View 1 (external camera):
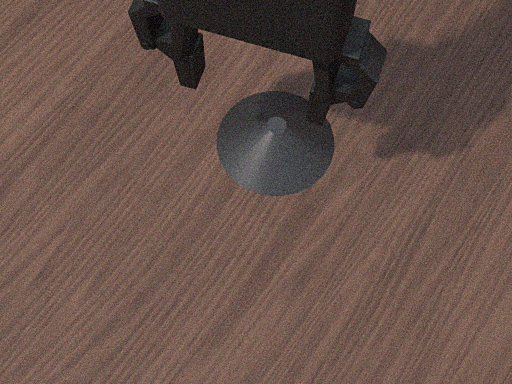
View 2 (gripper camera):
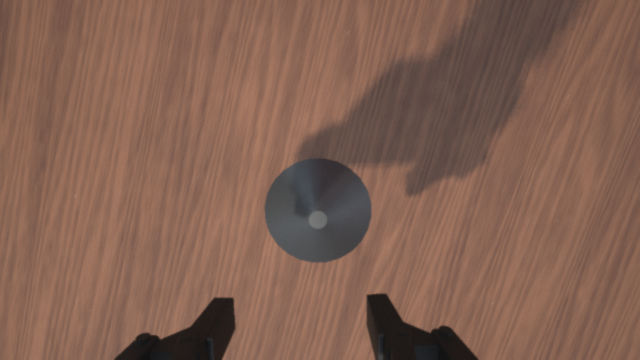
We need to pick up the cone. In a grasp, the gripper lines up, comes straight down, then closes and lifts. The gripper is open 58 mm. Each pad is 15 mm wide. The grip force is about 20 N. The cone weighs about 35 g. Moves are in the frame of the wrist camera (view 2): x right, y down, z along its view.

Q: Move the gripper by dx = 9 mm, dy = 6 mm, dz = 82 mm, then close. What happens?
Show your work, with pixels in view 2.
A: Open fingertips: (279, 272) and (362, 270)
Their height above the table: 10 mm
Way in: clear.
Between the pads: nothing. They close 7 mm short of it.
Answer: The fingers miss it, and close on air.
